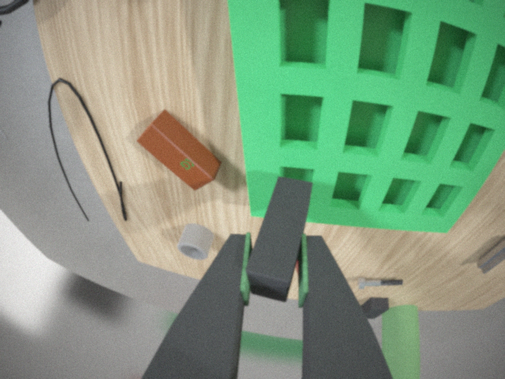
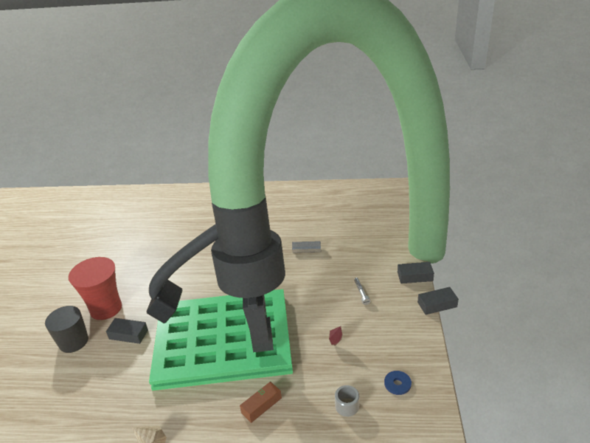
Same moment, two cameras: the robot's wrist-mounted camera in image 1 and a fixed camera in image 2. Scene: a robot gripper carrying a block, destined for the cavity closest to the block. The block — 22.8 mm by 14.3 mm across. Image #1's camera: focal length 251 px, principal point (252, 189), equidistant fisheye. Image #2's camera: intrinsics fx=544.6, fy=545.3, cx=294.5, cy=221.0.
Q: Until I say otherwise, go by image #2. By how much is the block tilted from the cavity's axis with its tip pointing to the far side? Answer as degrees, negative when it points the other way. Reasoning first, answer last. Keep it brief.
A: Tip at (263, 346)
10 mm back along its center line: (262, 341)
If it were straight, that would be at (262, 340)
The difference has a component of 0.8 px to the near side
At about 0.68 px/mm, that's 0.8 / 0.68 = 1.2 mm
Its rear end leans asin(1.2 / 10) = 7° that way, so its tip points to the far side
Answer: 7

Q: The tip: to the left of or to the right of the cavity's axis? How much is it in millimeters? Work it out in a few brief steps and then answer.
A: Tip at (263, 346), cavity at (266, 350)
Gap along the axis ≈ 8.4 mm
Pushed straight in, it lands at (263, 351)
Its miss has a component of 2.3 px left
Scale that way ≈ 0.89 px/mm
Offset = 2.3 / 0.89 = 2.6 mm
Answer: left, 2.6 mm

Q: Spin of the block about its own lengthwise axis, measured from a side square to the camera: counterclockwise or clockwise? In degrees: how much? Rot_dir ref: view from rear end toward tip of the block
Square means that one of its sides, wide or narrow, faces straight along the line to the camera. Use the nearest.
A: clockwise, 4 degrees

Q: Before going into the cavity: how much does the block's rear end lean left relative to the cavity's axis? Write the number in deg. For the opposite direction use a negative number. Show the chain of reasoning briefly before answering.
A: Tip at (263, 346)
10 mm back along its center line: (262, 341)
If it were straight, that would be at (262, 340)
The difference has a component of 0.1 px right
At about 0.91 px/mm, that's 0.1 / 0.91 = 0.1 mm
Its rear end leans asin(0.1 / 10) = 1° that way, so its tip points left
Answer: -1
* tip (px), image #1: (294, 196)
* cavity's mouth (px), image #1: (295, 186)
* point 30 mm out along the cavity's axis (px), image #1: (289, 242)
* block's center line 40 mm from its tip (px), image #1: (270, 280)
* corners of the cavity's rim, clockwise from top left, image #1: (279, 166), (315, 169), (309, 205), (278, 201)
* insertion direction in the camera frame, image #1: [0.19, -0.72, 0.66]
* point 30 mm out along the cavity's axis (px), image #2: (263, 332)
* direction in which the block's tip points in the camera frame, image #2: [0.04, 0.73, 0.68]
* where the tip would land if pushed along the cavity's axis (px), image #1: (295, 182)

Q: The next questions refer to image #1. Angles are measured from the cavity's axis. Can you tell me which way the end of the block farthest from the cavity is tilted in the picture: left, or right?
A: Left

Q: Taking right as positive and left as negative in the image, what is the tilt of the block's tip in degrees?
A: 7°
